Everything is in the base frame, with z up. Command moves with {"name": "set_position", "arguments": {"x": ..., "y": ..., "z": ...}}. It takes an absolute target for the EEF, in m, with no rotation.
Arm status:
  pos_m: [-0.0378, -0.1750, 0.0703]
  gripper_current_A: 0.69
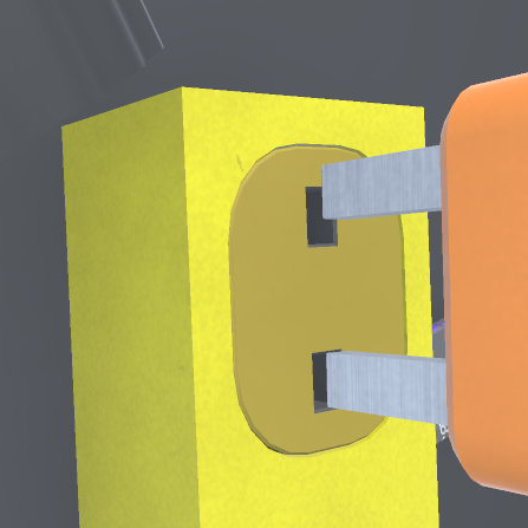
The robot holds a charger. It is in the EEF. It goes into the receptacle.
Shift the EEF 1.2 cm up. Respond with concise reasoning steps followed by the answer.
Now at [-0.0378, -0.1750, 0.0703]
Move by [0.0000, 0.0000, 0.0120]
x: -0.0378 + 0.0000 = -0.0378
y: -0.1750 + 0.0000 = -0.1750
z: 0.0703 + 0.0120 = 0.0823
So: {"name": "set_position", "arguments": {"x": -0.0378, "y": -0.1750, "z": 0.0823}}
